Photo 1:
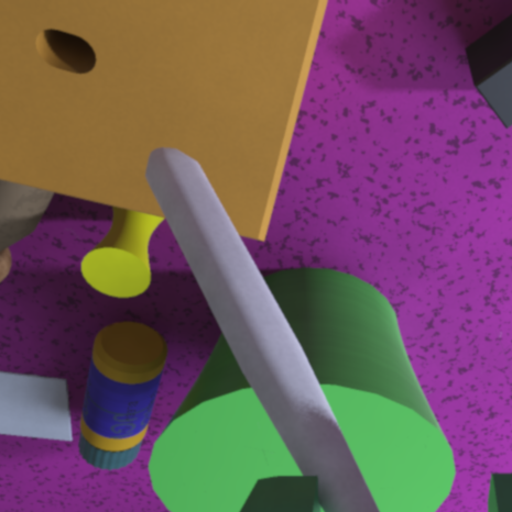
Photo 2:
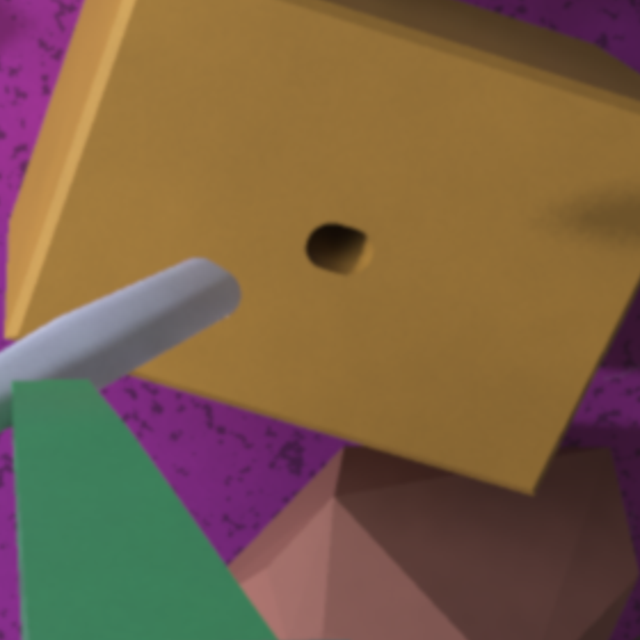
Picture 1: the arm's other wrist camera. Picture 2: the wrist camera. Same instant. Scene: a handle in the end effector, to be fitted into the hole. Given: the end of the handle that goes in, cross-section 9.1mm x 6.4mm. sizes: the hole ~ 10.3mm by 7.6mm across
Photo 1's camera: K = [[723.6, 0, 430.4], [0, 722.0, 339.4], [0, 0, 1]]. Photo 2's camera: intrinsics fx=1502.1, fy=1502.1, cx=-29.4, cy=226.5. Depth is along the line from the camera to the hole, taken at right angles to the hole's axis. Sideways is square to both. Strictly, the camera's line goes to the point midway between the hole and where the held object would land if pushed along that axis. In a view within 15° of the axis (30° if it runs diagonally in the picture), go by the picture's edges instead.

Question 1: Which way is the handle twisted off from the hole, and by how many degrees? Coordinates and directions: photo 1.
Clockwise, 7°
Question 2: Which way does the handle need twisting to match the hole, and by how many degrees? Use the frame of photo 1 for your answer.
Counterclockwise, 7°
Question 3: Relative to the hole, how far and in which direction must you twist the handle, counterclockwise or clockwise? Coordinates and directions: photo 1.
Twist it 7° counterclockwise.
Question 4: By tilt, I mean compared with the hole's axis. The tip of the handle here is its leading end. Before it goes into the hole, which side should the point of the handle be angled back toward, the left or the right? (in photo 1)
It should be angled back toward the right.
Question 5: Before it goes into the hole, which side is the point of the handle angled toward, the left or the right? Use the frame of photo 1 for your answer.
It's angled toward the left.
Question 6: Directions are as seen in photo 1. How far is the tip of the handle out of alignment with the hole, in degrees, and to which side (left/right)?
28 degrees, left
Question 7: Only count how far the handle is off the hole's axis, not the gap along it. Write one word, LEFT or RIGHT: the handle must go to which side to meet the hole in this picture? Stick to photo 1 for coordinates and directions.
LEFT
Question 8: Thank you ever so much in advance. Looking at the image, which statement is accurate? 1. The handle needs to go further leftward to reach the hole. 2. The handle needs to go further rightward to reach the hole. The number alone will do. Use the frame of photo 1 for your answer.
1
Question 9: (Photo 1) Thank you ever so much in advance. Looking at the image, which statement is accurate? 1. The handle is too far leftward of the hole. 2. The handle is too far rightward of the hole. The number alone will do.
2
